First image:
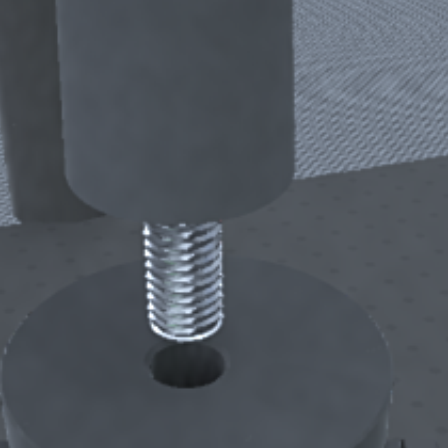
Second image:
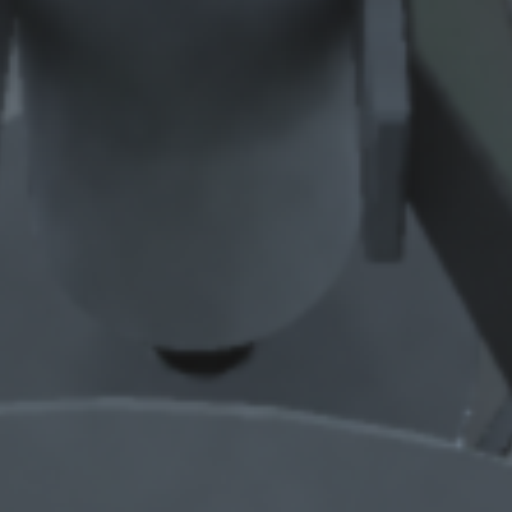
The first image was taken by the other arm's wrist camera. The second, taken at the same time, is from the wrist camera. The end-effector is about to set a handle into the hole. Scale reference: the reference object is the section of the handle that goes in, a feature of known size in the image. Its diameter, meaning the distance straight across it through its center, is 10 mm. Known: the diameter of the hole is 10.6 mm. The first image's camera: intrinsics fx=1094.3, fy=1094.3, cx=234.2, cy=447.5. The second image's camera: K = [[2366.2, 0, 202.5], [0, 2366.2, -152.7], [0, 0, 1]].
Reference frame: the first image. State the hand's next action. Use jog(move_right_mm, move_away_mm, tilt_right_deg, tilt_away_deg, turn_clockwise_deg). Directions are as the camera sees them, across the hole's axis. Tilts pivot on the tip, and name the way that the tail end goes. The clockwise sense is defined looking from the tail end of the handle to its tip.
jog(0.0, 0.1, 0, 0, 0)
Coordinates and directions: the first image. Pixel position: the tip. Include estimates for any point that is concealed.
(186, 322)
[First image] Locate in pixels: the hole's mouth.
(187, 361)
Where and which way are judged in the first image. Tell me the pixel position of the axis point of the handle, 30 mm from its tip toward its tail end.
(178, 111)
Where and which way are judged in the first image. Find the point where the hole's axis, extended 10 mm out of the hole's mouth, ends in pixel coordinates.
(185, 301)
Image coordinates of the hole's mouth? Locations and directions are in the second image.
(203, 319)
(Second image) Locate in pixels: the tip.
(201, 293)
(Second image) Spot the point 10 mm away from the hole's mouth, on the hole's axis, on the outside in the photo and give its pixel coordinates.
(201, 280)
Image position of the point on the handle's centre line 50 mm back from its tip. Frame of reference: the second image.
(187, 42)
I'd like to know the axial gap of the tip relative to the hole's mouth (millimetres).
6.6 mm
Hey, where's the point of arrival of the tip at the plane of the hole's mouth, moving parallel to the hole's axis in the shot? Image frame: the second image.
(203, 319)
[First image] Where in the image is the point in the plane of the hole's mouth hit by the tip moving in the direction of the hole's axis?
(187, 361)
